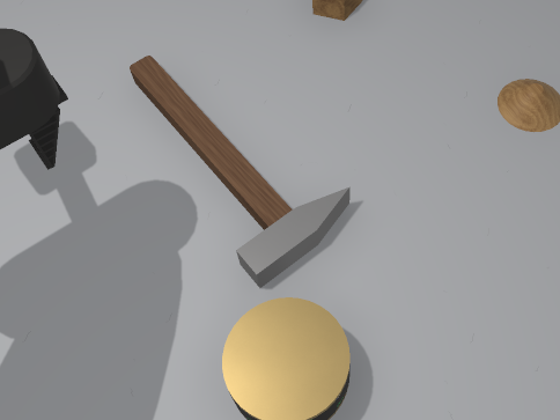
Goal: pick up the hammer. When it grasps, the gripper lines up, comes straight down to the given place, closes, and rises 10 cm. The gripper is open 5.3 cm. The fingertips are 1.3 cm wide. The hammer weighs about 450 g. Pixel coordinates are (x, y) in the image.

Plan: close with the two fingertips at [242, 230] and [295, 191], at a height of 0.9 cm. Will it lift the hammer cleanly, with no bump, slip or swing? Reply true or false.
true
